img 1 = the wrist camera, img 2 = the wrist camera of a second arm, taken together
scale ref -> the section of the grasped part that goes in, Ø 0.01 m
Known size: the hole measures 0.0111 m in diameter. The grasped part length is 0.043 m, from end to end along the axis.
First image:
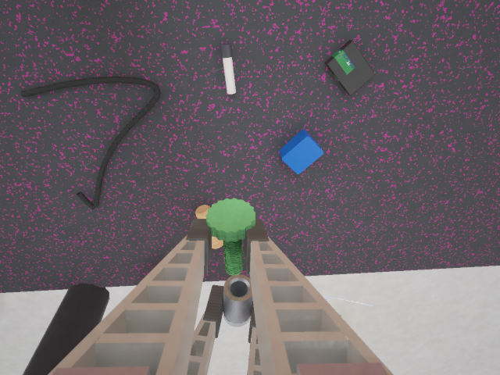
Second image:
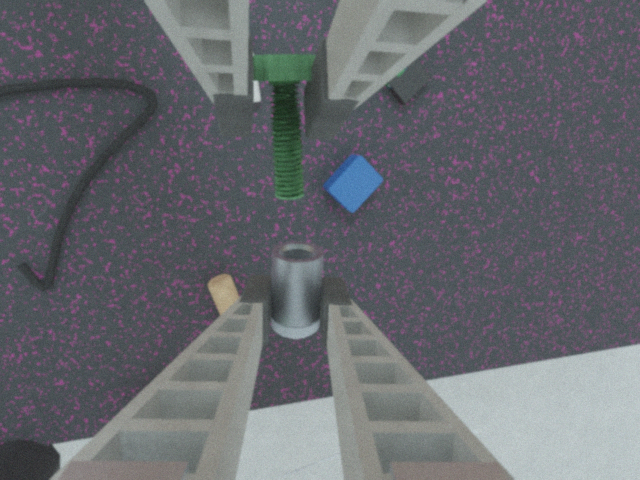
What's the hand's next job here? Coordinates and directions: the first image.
Swing the grasped part's tail end 4° to the right, pivoting on its tip. Move the grasped part 4 mm to the right and 2 mm away from the viewer. Then push it straight in.
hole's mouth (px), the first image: [239, 287]
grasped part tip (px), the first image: [234, 268]
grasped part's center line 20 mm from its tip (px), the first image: [232, 245]
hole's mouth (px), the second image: [297, 251]
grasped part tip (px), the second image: [289, 195]
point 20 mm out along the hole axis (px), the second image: [299, 198]
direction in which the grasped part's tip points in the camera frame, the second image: [0.02, 0.92, 0.38]
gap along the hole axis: 22 mm
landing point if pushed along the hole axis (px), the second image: [288, 253]
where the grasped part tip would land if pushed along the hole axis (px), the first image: [233, 289]

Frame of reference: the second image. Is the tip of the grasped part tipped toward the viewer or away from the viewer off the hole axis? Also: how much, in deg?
0°
